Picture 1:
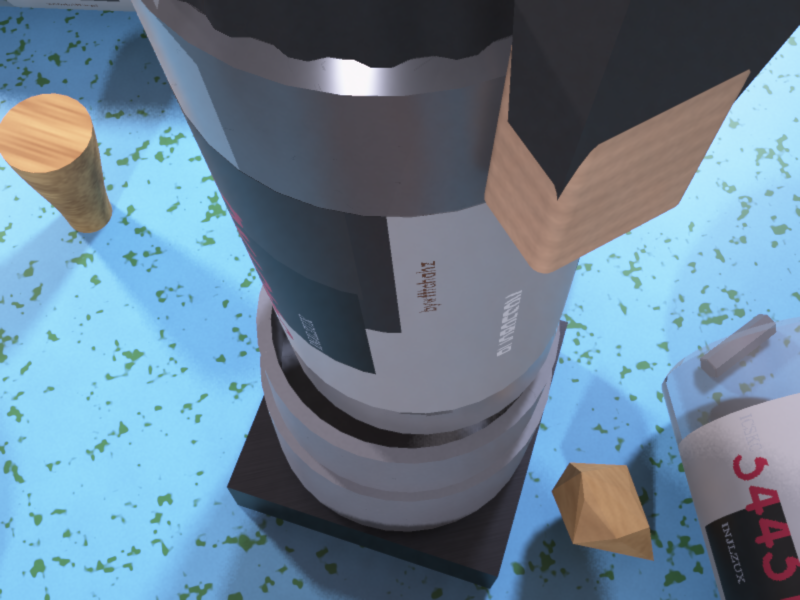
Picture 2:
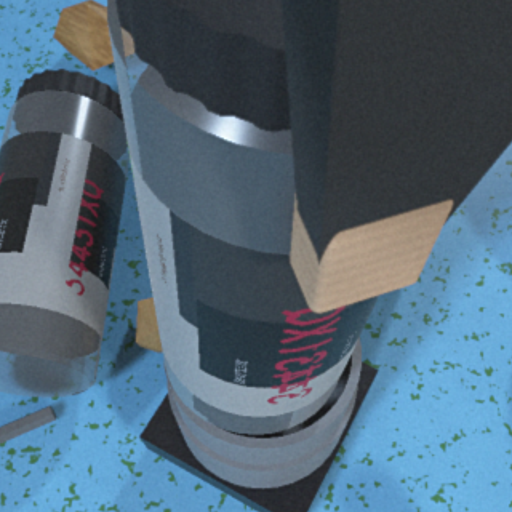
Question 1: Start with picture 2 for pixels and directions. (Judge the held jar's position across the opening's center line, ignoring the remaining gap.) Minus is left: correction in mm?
3.0 mm

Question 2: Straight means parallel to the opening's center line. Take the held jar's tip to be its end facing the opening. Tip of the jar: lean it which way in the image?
Right

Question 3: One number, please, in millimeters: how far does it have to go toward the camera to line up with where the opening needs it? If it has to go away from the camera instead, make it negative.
-0.9 mm

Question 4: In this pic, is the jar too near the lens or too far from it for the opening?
Too near

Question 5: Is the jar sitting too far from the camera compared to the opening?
No

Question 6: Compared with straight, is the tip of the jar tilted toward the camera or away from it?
The tip is tilted 2.5° toward the camera.
